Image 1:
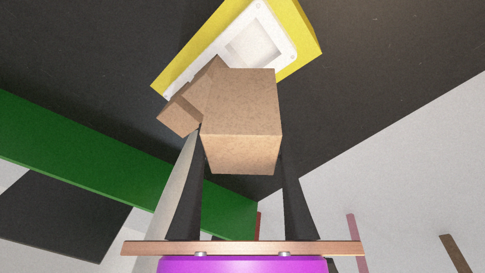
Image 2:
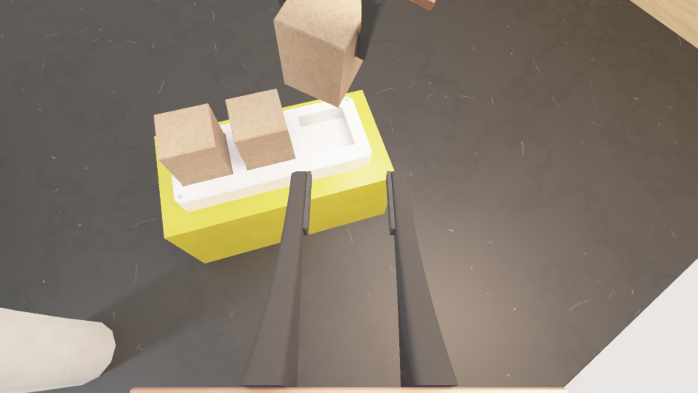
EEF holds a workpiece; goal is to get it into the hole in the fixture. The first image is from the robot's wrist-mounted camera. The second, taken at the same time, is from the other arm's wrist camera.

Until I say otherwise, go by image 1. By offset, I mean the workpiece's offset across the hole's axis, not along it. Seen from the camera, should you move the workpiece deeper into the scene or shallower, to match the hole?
Shallower
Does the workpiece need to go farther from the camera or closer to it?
Closer to the camera, by 2 mm.
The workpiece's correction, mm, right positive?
-4 mm
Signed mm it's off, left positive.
-4 mm
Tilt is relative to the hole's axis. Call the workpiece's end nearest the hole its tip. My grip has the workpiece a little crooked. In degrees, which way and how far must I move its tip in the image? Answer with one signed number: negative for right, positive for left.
-8°
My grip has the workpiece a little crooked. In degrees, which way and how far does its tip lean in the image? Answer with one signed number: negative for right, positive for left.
8°
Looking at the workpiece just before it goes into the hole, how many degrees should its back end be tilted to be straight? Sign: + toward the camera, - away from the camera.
+5°
